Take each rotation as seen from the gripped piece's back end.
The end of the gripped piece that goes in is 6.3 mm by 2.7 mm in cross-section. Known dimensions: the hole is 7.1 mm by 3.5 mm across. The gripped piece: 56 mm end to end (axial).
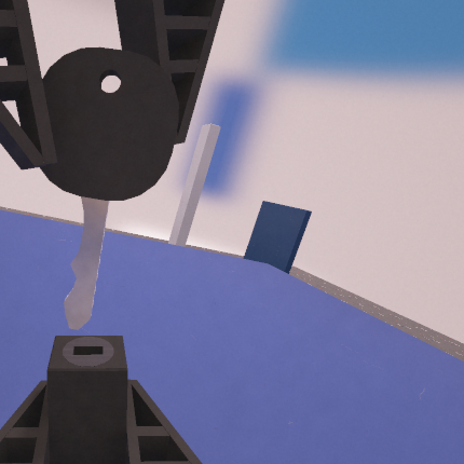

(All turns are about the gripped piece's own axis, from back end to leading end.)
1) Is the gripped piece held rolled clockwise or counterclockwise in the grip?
clockwise
